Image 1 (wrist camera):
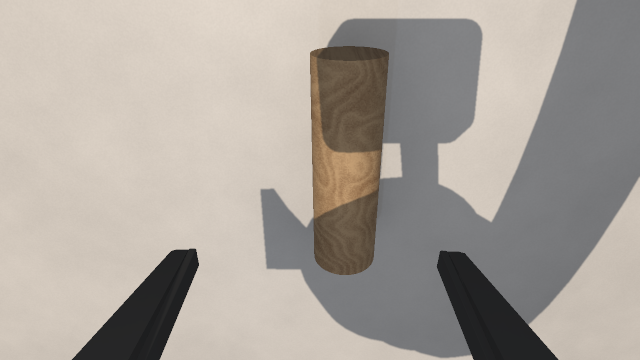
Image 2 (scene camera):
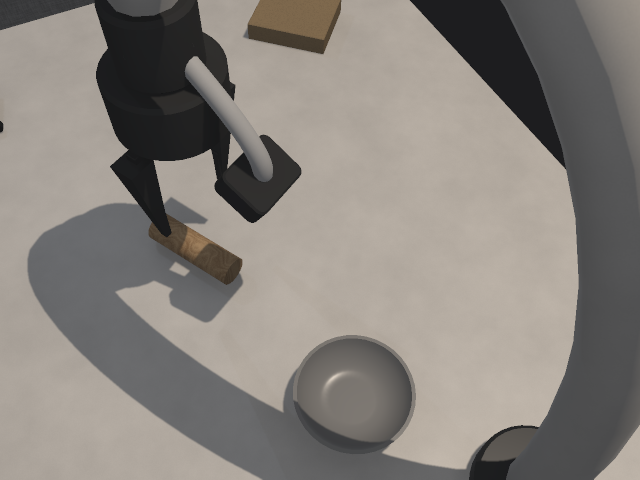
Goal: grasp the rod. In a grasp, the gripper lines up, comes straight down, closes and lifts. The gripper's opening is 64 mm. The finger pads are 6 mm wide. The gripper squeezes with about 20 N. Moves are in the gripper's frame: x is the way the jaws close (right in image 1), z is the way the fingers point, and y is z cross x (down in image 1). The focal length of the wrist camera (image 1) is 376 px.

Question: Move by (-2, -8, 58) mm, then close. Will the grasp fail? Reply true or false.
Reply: false

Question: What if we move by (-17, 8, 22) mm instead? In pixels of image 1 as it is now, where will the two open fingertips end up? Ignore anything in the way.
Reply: (167, 232) and (363, 234)

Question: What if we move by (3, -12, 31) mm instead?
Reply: (228, 164) and (426, 165)

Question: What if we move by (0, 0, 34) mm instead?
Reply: (226, 192) and (411, 193)
